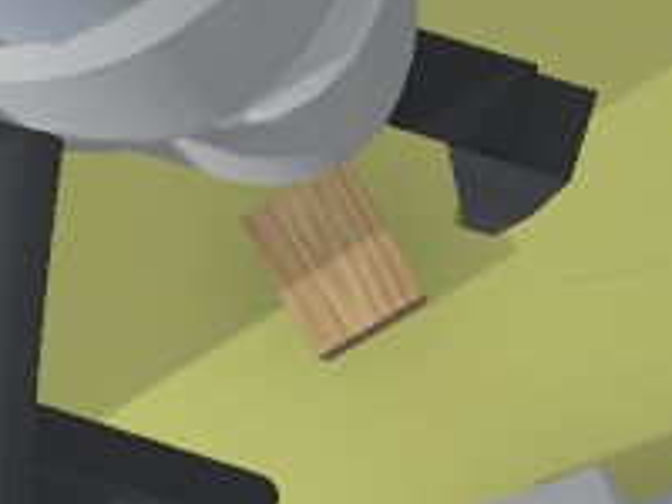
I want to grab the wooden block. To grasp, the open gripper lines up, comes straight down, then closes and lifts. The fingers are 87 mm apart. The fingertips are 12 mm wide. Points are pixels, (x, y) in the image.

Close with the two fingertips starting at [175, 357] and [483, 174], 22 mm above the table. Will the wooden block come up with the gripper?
Yes.
